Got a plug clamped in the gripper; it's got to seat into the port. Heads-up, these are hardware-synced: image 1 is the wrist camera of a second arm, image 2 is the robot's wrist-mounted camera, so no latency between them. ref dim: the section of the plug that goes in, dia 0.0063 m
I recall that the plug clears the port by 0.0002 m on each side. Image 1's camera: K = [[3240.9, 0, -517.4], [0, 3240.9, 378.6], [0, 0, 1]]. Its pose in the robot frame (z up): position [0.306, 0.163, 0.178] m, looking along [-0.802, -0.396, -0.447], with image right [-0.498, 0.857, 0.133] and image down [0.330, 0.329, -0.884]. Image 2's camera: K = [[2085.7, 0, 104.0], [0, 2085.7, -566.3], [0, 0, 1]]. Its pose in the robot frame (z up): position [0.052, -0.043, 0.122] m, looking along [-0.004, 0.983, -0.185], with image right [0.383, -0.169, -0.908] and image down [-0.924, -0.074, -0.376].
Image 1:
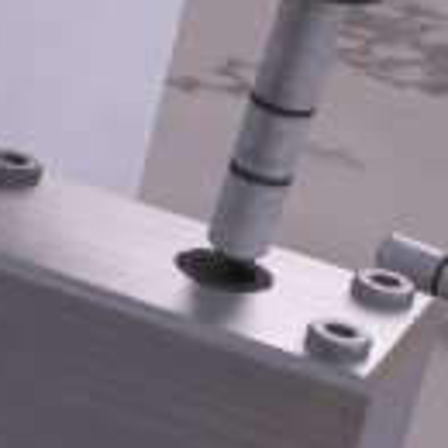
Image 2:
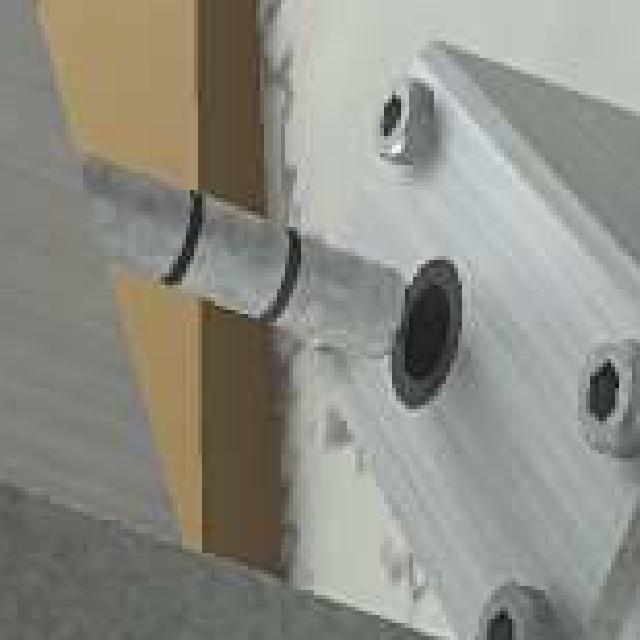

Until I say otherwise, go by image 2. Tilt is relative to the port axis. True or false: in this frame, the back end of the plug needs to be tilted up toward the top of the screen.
False

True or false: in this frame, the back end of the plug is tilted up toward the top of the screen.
True
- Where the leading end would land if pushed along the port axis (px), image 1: (229, 272)
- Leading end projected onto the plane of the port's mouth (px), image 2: (423, 328)
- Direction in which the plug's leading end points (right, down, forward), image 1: [-0.17, 0.86, 0.48]
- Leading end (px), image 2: (395, 319)
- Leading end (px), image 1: (234, 252)
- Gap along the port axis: 2.3 mm
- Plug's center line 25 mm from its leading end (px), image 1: (307, 26)
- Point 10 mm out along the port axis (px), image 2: (300, 289)
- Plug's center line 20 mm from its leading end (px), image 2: (139, 221)
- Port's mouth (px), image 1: (224, 270)
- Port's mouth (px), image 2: (426, 331)
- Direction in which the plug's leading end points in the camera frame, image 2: [0.91, 0.39, 0.13]

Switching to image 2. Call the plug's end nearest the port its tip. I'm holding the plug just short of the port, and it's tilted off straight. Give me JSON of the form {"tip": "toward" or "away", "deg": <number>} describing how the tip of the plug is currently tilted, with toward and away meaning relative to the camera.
{"tip": "toward", "deg": 3}

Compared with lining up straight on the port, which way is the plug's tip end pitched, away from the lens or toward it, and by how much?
Toward the lens, 3°

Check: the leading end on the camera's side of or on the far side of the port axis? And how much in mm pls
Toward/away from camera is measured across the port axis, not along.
Far side, 0.5 mm

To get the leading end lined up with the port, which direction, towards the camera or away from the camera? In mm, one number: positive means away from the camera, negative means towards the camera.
-0.5

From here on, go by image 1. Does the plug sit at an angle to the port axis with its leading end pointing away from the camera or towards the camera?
Away

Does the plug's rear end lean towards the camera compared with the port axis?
Yes
